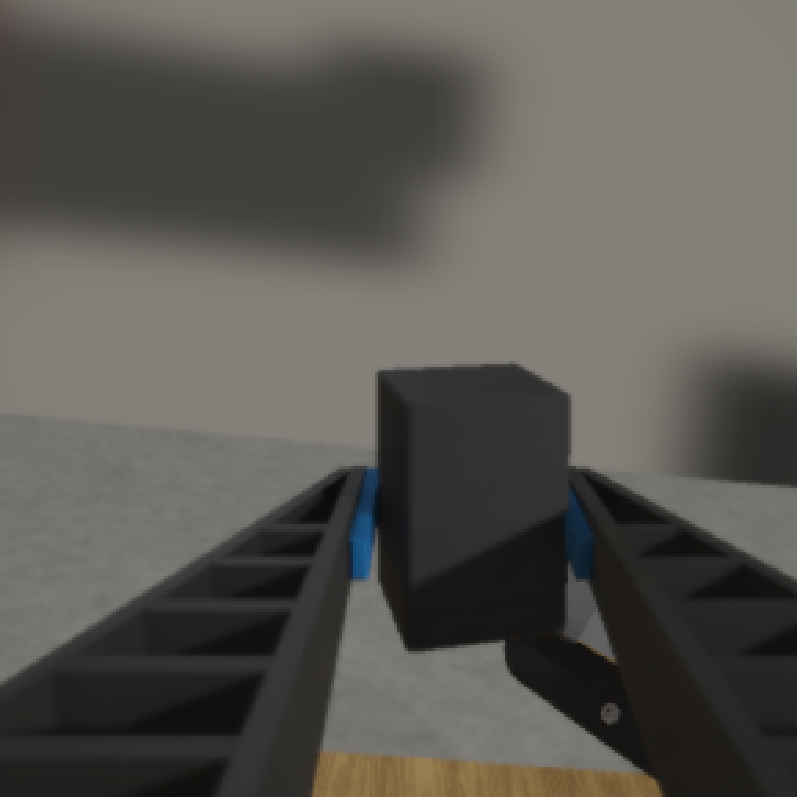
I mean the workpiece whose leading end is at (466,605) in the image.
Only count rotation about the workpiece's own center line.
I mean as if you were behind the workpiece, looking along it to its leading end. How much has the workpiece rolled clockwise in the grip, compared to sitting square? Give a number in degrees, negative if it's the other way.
-14

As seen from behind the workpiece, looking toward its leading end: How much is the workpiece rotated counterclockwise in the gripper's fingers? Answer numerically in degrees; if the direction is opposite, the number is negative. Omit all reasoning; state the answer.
14

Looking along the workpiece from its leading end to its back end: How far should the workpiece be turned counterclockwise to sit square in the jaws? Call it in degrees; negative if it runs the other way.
14
